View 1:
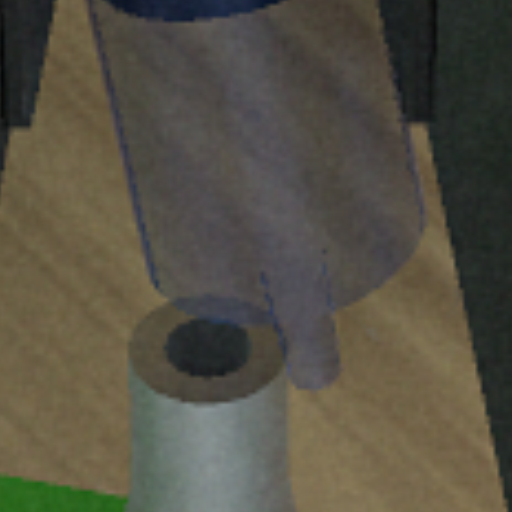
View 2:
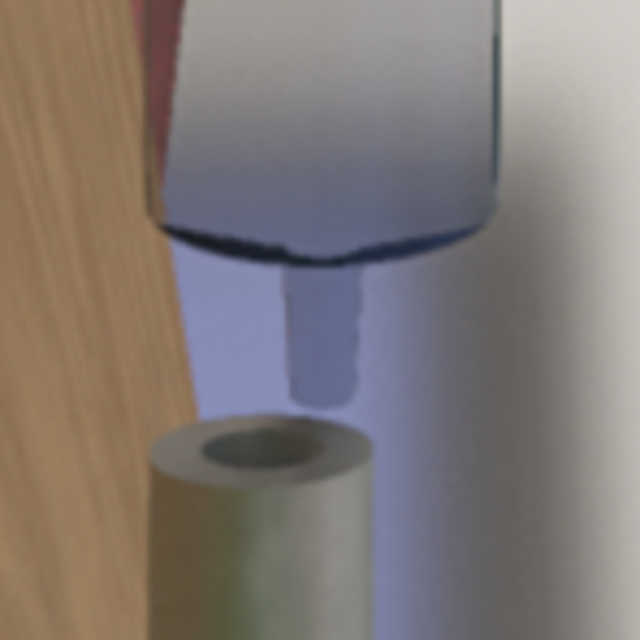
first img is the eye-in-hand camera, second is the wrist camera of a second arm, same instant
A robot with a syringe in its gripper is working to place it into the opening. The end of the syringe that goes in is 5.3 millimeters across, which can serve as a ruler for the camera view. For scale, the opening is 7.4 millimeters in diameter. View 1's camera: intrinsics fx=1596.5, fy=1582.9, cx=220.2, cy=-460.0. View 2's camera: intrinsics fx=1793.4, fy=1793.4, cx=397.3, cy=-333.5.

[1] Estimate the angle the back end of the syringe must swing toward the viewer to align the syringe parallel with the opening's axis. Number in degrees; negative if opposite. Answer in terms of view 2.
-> -11
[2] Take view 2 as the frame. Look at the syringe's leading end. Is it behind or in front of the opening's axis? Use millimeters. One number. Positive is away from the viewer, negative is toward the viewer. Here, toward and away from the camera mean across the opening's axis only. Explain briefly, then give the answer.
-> View 2: leading end at (322, 393), opening at (262, 448)
View 1: leading end at (315, 371), opening at (208, 346)
Let g be the gap along the axis, d the offset away from view 2's camera, and s the offset to the right in view 2
s ≈ 3.7 mm
In view 2 it looks 3.2 mm out along the axis: 0.95 g + 0.3 d - 0.01 s = 3.2
In view 1 it looks 8.7 mm across the axis (right is positive): 1.0 d - 0.03 s = 8.7
Solving: g = 0.6 mm, d = 8.8 mm
Answer: 8.8
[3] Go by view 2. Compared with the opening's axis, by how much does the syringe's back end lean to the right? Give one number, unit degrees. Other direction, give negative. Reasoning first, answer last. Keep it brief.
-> Leading end at (322, 393)
20 mm back along its center line: (322, 91)
If it were straight, that would be at (324, 78)
The difference has a component of 2.0 px to the left
At about 15.46 px/mm, that's 2.0 / 15.46 = 0.1 mm
Its back end leans asin(0.1 / 20) = 0° that way
Answer: 0
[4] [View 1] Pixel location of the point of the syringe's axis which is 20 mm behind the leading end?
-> (269, 153)
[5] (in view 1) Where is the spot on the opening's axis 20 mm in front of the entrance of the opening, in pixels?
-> (205, 130)
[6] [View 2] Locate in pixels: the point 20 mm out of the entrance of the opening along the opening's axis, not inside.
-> (264, 106)
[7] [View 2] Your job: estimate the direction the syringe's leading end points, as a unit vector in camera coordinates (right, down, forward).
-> [0.00, 1.00, 0.08]
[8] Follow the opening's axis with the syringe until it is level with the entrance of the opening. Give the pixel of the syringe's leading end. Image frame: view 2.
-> (322, 402)
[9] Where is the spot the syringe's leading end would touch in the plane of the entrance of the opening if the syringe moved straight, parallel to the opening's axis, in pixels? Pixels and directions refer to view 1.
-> (315, 377)
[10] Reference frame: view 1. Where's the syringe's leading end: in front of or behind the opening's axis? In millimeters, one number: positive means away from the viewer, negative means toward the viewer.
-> -3.6
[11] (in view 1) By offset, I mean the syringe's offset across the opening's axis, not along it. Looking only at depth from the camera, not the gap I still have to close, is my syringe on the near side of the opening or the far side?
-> It's on the near side.
